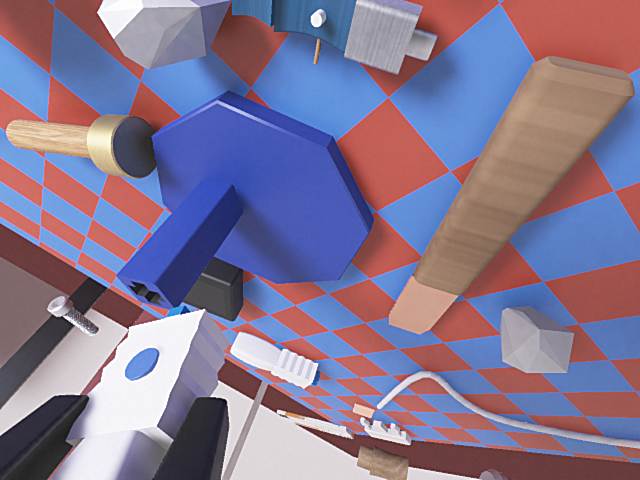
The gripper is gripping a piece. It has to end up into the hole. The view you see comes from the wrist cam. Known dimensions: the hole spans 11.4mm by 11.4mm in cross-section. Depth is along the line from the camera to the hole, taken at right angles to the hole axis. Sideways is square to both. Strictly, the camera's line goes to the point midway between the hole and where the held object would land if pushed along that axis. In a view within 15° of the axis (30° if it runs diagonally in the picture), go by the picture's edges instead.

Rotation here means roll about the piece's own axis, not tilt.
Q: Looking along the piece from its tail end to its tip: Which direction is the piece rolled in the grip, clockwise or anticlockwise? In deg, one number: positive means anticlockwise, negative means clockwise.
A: 18.3

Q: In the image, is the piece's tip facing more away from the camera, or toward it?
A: Away

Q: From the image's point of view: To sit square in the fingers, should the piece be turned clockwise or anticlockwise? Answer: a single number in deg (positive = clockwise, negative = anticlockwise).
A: 18.3
